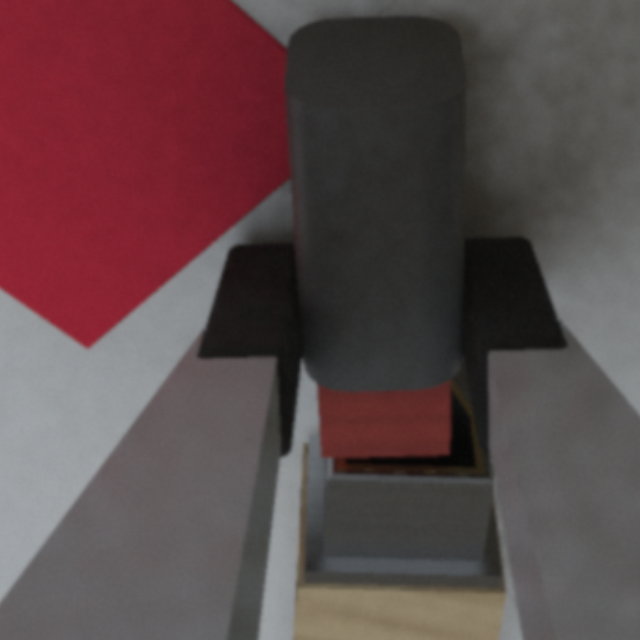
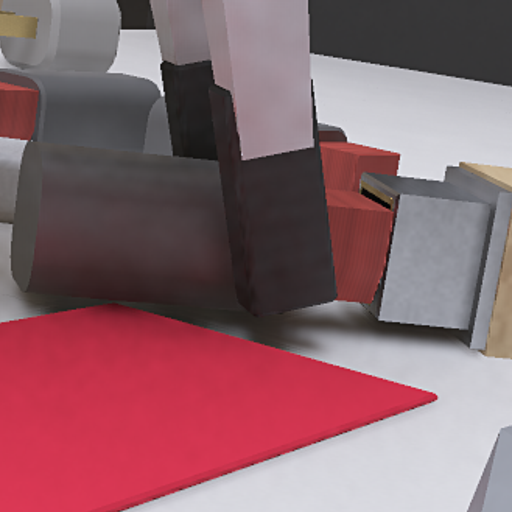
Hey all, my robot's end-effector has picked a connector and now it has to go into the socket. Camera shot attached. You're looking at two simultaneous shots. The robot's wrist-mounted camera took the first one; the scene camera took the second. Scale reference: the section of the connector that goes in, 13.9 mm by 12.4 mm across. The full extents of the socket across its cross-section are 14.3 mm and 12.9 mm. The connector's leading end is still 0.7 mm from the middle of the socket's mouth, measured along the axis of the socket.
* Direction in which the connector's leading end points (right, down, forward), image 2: [0.97, 0.07, 0.25]
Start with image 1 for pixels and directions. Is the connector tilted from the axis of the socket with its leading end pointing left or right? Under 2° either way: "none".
Right
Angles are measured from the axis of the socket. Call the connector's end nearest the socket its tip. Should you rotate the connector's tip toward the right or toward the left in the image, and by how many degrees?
Toward the left, 5°
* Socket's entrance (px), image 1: [408, 423]
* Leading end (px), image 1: [384, 416]
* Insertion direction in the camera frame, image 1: [-0.07, 0.86, 0.51]
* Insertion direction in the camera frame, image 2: [0.98, 0.10, 0.17]
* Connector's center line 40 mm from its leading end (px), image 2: [69, 220]
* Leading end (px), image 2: [367, 248]
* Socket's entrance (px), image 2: [368, 243]
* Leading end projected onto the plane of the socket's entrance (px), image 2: [373, 249]
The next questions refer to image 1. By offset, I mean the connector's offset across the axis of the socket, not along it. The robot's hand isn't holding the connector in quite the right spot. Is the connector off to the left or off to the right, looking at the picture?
It's off to the left.
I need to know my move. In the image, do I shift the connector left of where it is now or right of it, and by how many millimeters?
Right of it, 2.8 mm
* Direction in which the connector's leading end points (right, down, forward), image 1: [0.02, 0.86, 0.51]
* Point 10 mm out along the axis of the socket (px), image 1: [415, 355]
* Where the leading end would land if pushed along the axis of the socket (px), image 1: [383, 421]
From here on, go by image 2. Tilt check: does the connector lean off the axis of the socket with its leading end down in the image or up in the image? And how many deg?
Up, 1°
